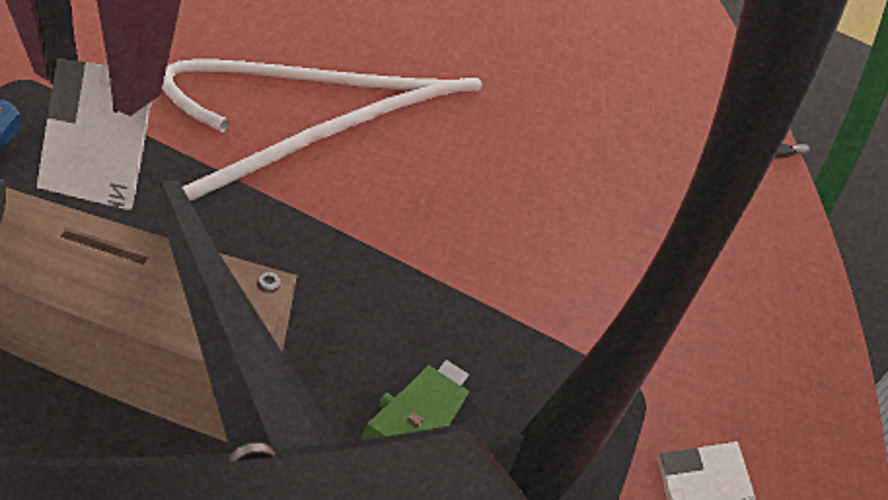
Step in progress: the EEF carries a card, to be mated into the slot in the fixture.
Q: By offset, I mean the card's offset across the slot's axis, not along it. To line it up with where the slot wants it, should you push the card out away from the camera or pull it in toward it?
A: Push out

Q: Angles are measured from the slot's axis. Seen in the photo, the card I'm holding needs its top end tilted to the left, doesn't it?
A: Yes

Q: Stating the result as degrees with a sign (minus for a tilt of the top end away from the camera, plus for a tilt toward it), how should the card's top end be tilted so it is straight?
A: +27°

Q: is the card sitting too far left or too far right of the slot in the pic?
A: too far left

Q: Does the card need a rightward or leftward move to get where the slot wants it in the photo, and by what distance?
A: Rightward, 3.4 mm

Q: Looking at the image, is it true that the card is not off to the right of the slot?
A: Yes
